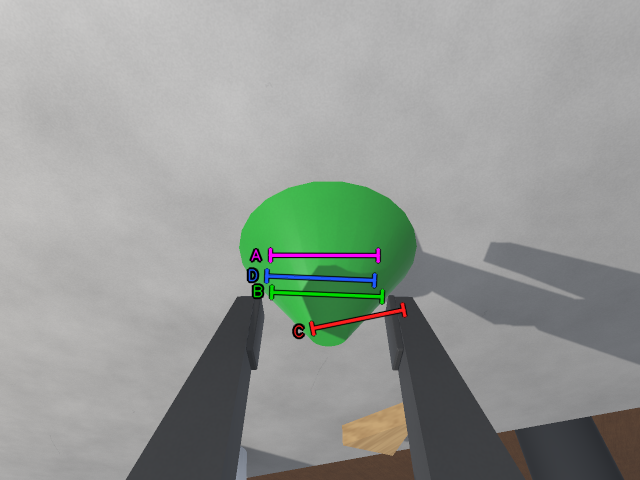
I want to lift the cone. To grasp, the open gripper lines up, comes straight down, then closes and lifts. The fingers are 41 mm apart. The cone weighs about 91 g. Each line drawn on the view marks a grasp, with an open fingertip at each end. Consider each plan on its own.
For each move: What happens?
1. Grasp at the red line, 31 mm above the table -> A finger hits the cone on the way in.
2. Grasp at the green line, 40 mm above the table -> The fingers miss it, and close on air.
